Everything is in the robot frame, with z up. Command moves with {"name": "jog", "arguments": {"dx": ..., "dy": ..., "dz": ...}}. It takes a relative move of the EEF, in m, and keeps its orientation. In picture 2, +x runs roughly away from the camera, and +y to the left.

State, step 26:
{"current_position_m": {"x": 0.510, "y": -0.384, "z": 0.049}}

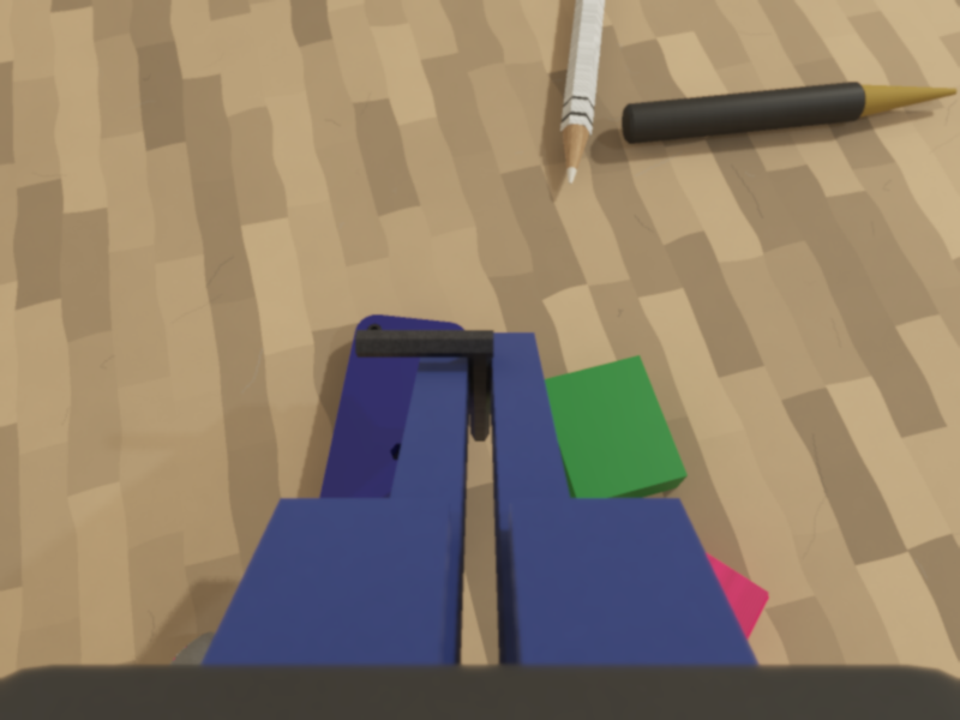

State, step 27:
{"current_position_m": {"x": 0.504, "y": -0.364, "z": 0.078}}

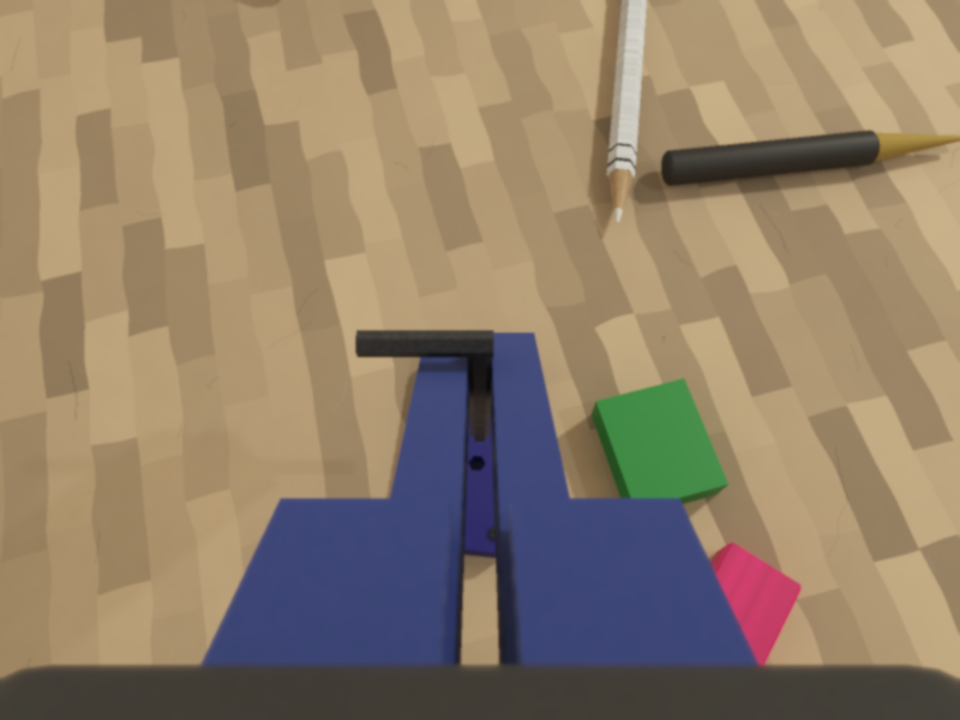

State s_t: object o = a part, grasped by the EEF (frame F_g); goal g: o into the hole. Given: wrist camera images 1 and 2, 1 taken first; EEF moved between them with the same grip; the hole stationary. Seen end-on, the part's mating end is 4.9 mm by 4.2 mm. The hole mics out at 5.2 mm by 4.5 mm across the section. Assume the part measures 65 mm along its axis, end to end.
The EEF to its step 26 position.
{"name": "jog", "arguments": {"dx": 0.006, "dy": -0.020, "dz": -0.029}}
